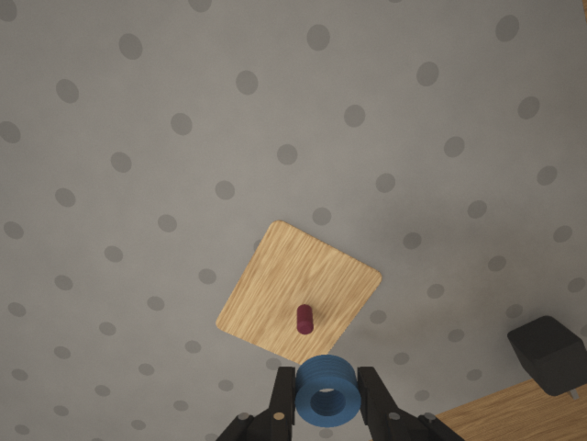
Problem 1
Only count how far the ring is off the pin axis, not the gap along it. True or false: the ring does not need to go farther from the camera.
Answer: True

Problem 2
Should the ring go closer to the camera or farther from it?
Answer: Closer

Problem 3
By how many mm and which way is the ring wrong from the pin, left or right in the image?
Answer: 10.5 mm right

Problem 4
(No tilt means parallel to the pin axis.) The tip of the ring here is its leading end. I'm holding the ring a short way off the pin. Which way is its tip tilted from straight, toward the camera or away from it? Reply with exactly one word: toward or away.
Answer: away

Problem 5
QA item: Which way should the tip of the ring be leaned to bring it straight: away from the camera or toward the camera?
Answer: The tip should be leaned 2° toward the camera.

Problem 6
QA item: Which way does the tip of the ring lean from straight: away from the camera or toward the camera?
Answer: The tip leans 2° away from the camera.
